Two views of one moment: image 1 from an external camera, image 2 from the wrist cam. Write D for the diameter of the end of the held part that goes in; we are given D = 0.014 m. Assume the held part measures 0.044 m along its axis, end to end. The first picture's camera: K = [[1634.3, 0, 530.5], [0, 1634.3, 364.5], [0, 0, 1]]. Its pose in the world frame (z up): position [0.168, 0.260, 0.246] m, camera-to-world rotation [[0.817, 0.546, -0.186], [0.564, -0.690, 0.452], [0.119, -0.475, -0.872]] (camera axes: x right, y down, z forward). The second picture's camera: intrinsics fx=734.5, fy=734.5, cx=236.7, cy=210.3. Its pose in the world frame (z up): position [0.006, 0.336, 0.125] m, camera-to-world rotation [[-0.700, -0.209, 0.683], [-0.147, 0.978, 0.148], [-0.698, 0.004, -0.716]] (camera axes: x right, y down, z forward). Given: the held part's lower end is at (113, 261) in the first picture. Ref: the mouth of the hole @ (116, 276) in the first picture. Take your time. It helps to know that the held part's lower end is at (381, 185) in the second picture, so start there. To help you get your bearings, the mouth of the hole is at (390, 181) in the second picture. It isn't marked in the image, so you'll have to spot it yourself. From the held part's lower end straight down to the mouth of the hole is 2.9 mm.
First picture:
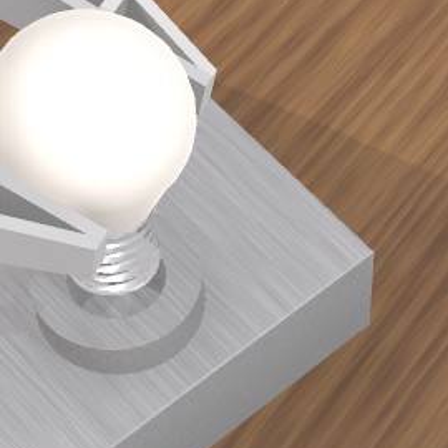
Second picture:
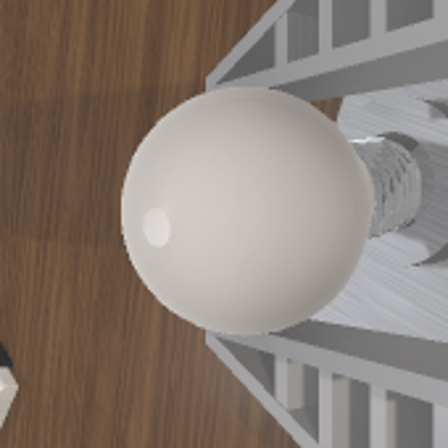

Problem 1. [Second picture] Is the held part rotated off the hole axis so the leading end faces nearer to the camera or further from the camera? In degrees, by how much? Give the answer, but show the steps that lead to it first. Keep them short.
If it were straight, the held part would be seen about 33° from end-on
It's seen about 30° from end-on
Its tail end leans 33 - 30 = 3° nearer to the camera, so its leading end points further from the camera
Answer: 3° further

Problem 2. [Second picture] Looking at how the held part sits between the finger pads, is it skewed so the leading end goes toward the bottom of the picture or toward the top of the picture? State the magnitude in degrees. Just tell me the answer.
7° up

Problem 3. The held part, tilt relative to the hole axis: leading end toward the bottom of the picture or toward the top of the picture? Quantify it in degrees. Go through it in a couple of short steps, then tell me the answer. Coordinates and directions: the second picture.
Leading end at (381, 185)
30 mm back along its center line: (249, 210)
If it were straight, that would be at (236, 180)
The difference has a component of 29.0 px toward the bottom of the picture
At about 8.75 px/mm, that's 29.0 / 8.75 = 3.3 mm
Its tail end leans asin(3.3 / 30) = 6° that way, so its leading end points toward the top of the picture
Answer: 6° up

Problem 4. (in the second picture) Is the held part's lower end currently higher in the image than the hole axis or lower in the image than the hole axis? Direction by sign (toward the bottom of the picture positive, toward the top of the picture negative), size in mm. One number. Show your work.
Leading end at (381, 185), hole at (390, 181)
Gap along the axis ≈ 2.9 mm
Pushed straight in, it lands at (392, 186)
Its miss has a component of 4.2 px toward the bottom of the picture
Scale that way ≈ 6.8 px/mm
Offset = 4.2 / 6.8 = 0.6 mm
Answer: 0.6

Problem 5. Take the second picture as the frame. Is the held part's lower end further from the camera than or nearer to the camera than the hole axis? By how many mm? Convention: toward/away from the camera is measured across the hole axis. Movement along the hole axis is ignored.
0.5 mm nearer
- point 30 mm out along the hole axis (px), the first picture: (93, 159)
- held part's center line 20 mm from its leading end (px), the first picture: (99, 170)
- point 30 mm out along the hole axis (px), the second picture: (250, 175)
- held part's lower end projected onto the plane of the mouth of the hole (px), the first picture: (115, 271)
